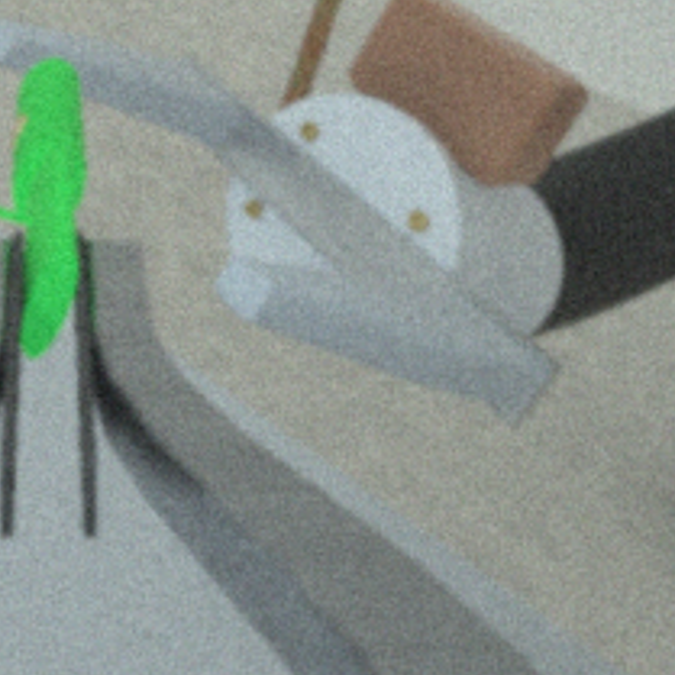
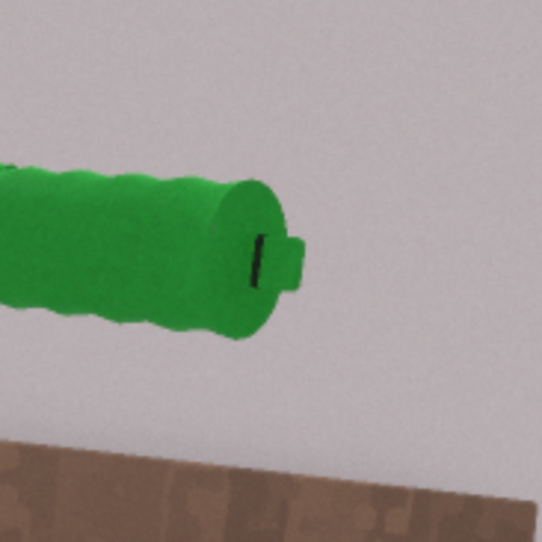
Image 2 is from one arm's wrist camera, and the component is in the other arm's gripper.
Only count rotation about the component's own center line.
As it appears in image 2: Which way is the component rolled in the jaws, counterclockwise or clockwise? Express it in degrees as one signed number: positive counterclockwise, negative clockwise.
17.9

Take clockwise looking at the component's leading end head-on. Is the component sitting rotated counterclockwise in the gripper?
Yes

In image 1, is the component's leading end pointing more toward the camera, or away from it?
Away
